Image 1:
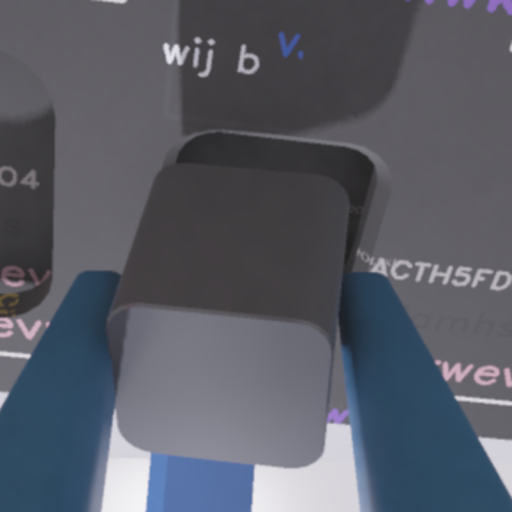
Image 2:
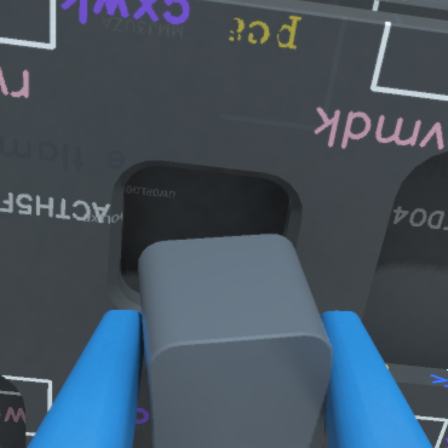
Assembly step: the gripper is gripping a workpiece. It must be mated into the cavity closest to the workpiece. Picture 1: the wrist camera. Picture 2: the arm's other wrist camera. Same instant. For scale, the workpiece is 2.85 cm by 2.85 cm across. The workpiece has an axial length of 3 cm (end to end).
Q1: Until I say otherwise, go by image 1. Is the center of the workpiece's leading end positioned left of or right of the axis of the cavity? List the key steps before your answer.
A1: Leading end at (249, 245), cavity at (267, 227)
Gap along the axis ≈ 10.3 mm
Pushed straight in, it lands at (249, 202)
Its miss has a component of 18.2 px left
Scale that way ≈ 6.29 px/mm
Offset = 18.2 / 6.29 = 2.9 mm
=> left
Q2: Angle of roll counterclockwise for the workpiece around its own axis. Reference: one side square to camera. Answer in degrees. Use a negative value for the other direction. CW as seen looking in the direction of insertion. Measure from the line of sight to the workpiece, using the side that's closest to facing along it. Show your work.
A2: Across its leading end, its midline runs from (156, 236) to (344, 254)
Square to the camera, that would run from (156, 226) to (342, 264)
So it's rolled about 8° counterclockwise
=> 8
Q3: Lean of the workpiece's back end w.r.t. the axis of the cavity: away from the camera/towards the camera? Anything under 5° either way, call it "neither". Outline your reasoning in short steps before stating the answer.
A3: If it were straight, the workpiece would be seen about 40° from end-on
It's seen about 40° from end-on
Its back end leans 40 - 40 = 0°
=> neither
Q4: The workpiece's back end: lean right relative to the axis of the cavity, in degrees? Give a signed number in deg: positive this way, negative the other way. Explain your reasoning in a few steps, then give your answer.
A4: Leading end at (249, 245)
30 mm back along its center line: (219, 392)
If it were straight, that would be at (249, 395)
The difference has a component of 30.2 px left
At about 7.72 px/mm, that's 30.2 / 7.72 = 3.9 mm
Its back end leans asin(3.9 / 30) = 7° that way, so its leading end points right
=> -7
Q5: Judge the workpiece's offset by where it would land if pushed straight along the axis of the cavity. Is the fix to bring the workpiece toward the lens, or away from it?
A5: Away from the lens, 5.1 mm.
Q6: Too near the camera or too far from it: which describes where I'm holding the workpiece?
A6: Too near the camera.
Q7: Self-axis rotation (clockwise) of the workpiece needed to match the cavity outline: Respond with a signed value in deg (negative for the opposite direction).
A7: 7
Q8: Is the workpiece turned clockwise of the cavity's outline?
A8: No.
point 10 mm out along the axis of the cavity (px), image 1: (268, 269)
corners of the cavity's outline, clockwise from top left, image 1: (179, 134), (387, 158), (344, 308), (161, 289)
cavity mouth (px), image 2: (202, 251)
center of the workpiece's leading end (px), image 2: (217, 302)
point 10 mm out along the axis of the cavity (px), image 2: (200, 279)
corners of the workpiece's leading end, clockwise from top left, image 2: (136, 241), (296, 231), (289, 356), (145, 368)
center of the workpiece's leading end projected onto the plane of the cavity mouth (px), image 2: (217, 273)
